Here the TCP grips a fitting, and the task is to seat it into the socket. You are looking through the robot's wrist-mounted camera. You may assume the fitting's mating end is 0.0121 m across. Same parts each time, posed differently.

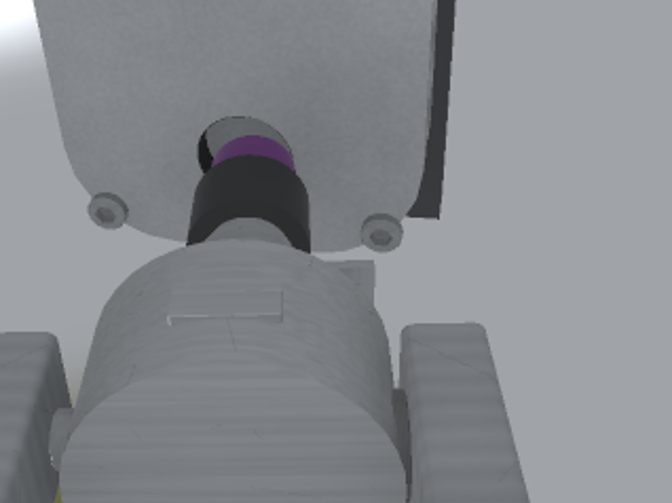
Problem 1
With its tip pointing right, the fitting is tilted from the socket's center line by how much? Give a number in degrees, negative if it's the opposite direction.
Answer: -8
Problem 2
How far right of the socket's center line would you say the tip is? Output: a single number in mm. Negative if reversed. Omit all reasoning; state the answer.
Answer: 1.8
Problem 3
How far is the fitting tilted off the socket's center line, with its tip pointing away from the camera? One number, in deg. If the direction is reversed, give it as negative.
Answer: 8
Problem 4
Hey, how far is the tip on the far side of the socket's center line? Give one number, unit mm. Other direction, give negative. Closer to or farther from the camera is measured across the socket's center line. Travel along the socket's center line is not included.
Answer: 0.4
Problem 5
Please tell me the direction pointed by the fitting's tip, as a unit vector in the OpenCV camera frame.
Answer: [0.03, -0.56, 0.83]

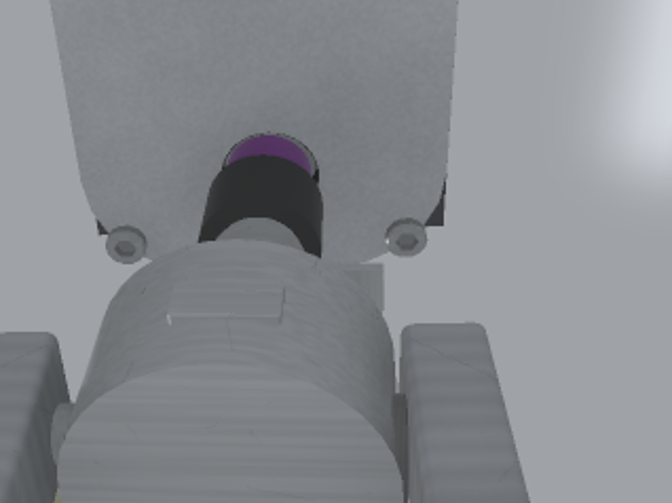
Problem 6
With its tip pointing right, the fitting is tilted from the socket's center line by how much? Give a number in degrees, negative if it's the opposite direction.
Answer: 2
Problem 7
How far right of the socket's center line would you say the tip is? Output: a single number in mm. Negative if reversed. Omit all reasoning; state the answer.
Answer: -0.1
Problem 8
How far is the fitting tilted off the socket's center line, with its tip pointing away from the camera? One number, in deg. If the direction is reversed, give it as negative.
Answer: 0
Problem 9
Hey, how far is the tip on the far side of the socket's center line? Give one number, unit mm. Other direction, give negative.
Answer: -1.6
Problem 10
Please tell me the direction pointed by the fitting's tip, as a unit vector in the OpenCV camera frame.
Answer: [0.07, -0.56, 0.82]

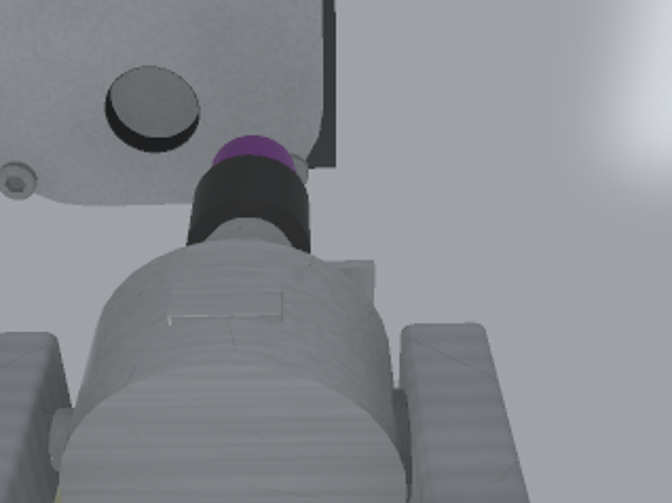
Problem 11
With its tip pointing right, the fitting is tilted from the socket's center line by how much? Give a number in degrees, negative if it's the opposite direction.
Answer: 0
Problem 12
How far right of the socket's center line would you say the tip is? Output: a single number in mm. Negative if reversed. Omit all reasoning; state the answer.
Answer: 16.0
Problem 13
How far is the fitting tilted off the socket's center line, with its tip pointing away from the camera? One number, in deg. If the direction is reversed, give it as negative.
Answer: 0
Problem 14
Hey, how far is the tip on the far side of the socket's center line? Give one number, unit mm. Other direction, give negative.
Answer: 2.0
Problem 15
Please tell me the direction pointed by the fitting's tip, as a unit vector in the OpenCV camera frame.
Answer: [0.03, -0.56, 0.83]

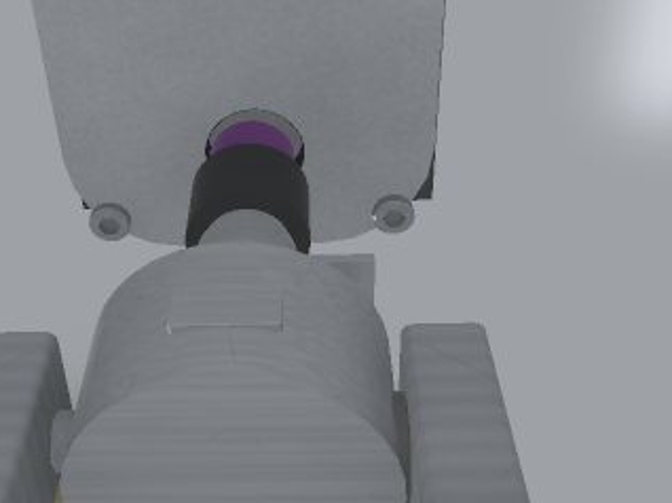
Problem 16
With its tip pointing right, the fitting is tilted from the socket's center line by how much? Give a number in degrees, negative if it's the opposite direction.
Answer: 0
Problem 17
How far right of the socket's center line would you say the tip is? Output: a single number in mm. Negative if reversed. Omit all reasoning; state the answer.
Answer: -0.3
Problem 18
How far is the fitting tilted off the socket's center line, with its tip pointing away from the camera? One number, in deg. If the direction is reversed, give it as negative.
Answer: 0
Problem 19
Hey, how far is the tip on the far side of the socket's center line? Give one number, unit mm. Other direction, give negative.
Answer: 0.0
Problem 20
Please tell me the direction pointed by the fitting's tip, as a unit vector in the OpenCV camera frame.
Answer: [0.03, -0.60, 0.80]

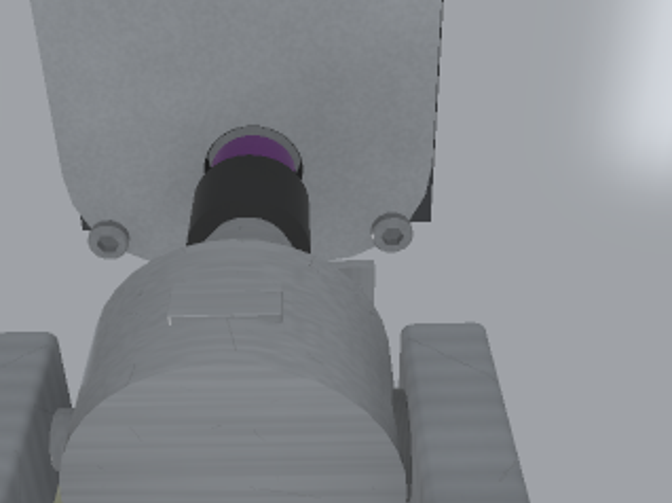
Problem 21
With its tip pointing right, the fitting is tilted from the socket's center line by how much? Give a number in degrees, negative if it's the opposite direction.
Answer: 0
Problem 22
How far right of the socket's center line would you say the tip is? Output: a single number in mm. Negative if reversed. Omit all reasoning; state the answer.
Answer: 0.0
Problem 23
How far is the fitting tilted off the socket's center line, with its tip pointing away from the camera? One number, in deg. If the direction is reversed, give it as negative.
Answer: 0
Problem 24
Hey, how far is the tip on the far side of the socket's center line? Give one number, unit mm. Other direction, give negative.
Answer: 0.0
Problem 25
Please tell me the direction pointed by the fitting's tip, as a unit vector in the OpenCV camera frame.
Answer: [0.03, -0.56, 0.83]

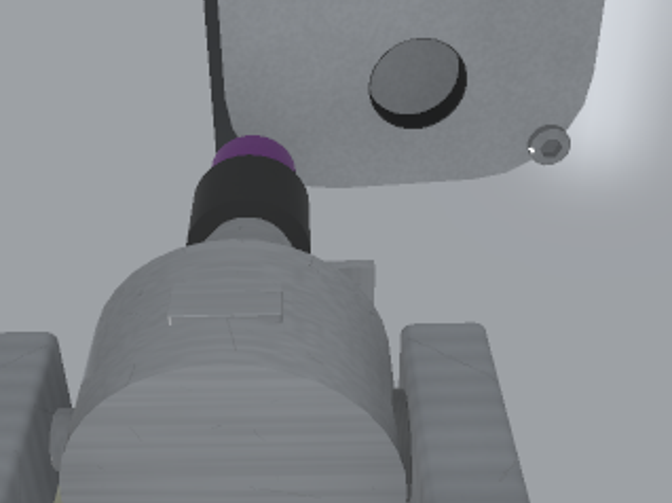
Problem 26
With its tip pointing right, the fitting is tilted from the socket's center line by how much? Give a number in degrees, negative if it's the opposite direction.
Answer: 4
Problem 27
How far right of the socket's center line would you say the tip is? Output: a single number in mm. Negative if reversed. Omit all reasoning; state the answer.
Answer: -25.8
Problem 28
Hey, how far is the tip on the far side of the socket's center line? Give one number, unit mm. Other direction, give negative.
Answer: 3.4
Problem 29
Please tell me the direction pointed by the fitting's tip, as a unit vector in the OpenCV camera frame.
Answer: [0.03, -0.56, 0.83]
